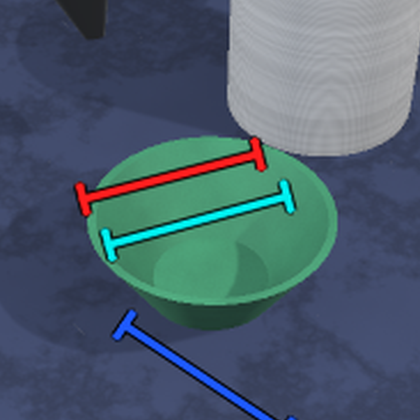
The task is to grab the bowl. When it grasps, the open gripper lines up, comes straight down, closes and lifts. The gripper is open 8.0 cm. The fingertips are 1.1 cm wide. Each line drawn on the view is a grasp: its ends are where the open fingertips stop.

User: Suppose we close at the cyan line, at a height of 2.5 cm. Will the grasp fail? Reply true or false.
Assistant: true
